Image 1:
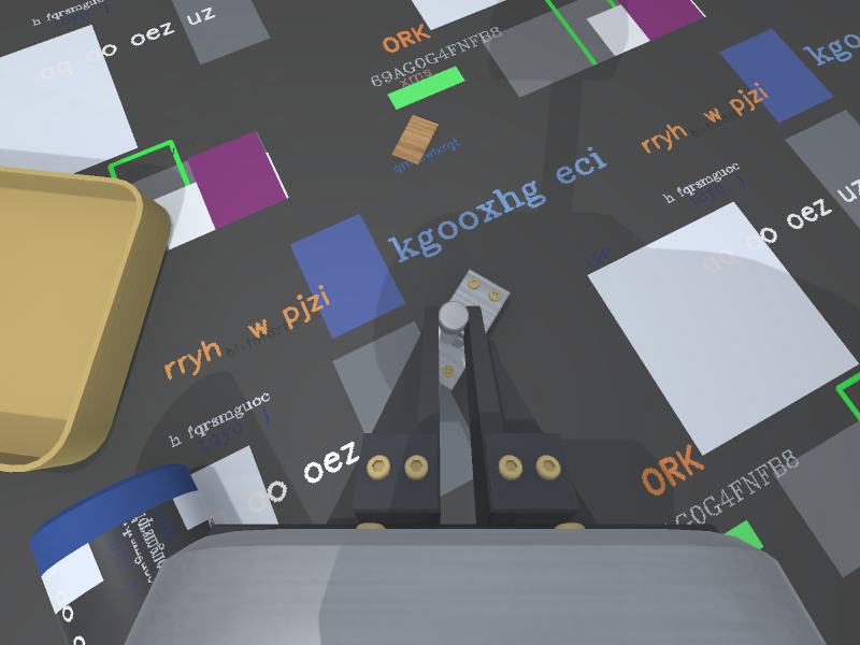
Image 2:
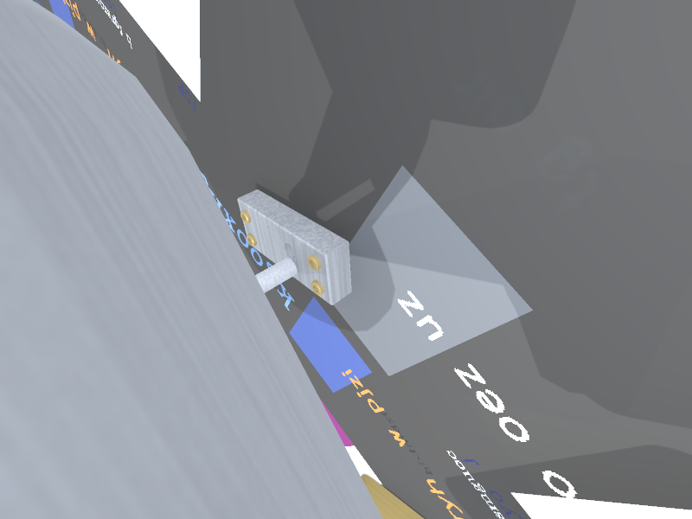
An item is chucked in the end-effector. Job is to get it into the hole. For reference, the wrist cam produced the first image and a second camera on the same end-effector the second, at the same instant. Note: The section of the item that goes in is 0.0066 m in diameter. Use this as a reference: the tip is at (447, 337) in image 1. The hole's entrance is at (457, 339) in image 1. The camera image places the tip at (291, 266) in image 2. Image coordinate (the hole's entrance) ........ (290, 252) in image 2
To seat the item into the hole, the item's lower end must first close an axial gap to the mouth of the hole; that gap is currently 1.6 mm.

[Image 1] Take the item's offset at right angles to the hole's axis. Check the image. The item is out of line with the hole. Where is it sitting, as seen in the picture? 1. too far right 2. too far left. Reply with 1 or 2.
2
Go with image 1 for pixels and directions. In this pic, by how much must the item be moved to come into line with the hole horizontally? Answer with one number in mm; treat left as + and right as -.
-4.5 mm
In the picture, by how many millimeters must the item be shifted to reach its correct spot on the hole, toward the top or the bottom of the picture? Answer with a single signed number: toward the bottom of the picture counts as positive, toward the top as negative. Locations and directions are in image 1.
+0.9 mm
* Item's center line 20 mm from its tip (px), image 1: (450, 326)
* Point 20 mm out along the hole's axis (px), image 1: (461, 330)
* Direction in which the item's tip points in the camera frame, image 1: [-0.02, 0.21, 0.98]
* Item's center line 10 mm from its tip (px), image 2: (267, 280)
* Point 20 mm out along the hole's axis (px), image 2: (239, 281)
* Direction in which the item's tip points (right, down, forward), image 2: [0.74, -0.44, 0.51]
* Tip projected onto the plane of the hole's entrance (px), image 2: (294, 264)
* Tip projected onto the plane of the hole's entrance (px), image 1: (447, 337)
